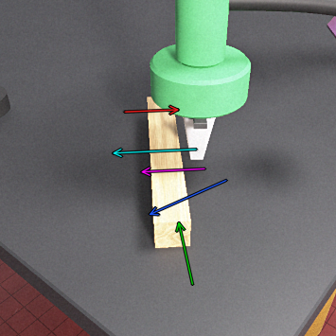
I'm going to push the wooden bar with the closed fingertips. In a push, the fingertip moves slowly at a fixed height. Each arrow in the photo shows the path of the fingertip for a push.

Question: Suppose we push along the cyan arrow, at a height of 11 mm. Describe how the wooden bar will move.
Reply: It slides, and turns counterclockwise by about 40° (seen from above).
